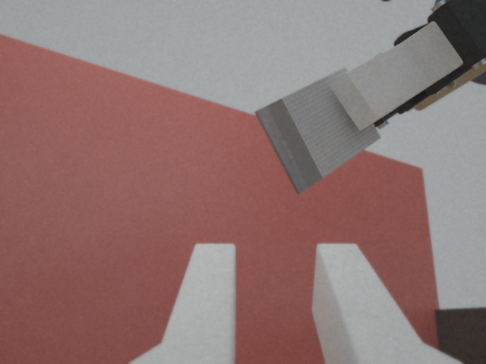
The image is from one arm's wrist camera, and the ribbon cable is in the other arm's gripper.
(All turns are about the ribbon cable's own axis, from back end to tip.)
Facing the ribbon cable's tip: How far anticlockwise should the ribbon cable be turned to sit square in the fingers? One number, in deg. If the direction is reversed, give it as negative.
9.7
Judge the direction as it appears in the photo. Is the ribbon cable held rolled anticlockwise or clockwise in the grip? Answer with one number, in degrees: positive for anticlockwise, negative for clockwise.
-9.7
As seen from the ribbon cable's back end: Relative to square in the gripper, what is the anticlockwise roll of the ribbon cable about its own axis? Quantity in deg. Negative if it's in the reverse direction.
9.7
